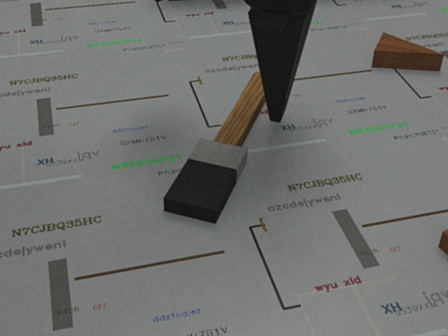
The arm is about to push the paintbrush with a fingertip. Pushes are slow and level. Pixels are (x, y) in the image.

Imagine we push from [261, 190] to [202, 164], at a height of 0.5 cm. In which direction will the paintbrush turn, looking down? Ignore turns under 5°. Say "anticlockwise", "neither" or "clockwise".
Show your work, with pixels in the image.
In the image, it goes mostly left.
The center of mass is at [226, 146].
The push's line passes below the center of mass.
Pushing left, below the center of mass, turns it clockwise.
Answer: clockwise
